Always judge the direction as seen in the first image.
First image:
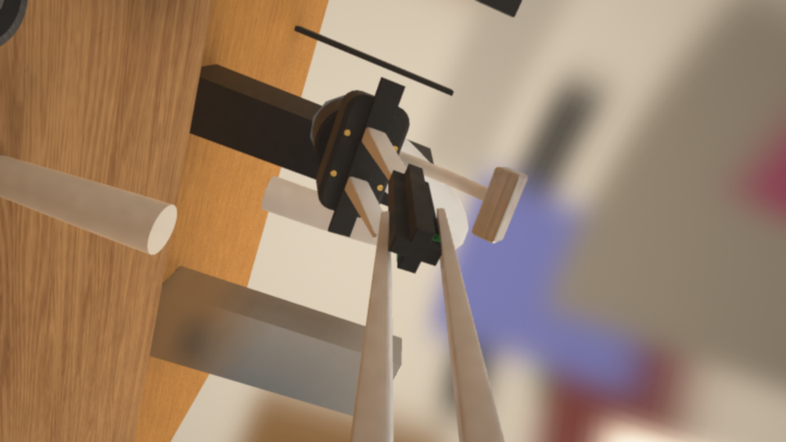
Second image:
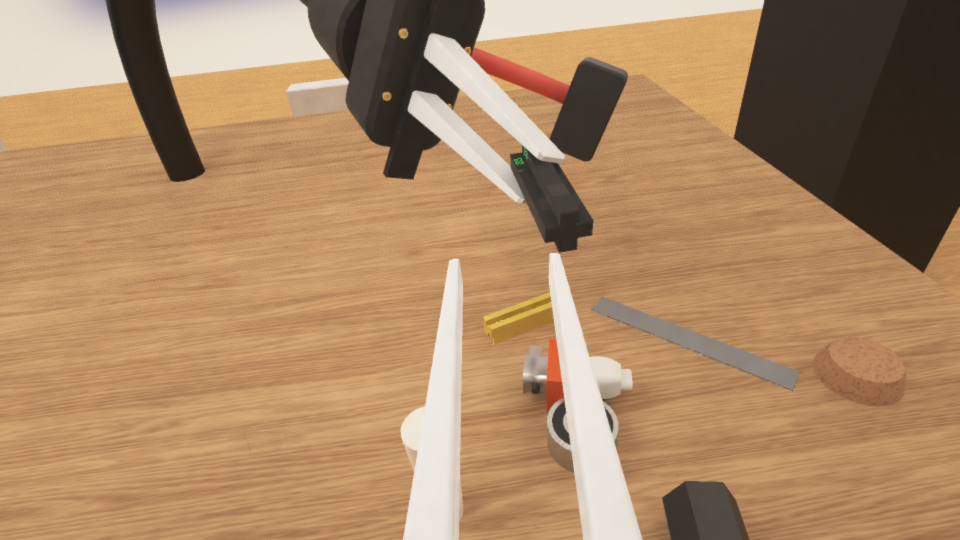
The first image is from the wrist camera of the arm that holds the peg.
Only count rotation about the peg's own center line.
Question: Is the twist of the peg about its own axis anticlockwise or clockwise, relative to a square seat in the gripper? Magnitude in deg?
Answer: Clockwise, 25°
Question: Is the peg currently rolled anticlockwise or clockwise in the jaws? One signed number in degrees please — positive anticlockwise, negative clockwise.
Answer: -25
